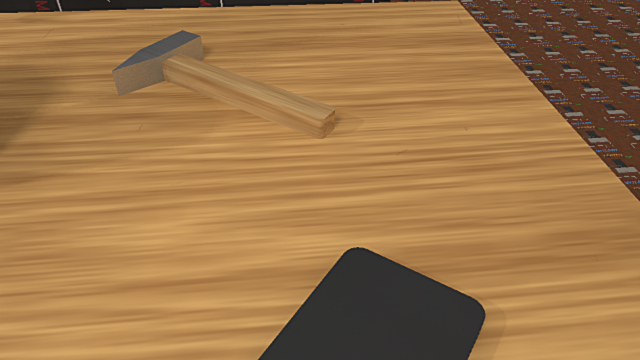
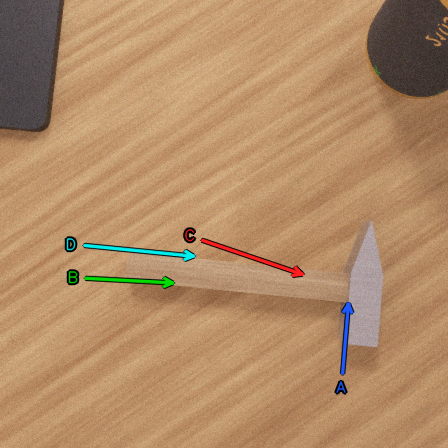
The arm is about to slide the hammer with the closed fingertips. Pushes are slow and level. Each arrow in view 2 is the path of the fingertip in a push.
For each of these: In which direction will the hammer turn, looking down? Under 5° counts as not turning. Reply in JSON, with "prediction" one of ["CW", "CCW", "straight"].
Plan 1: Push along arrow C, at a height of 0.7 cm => {"prediction": "CCW"}
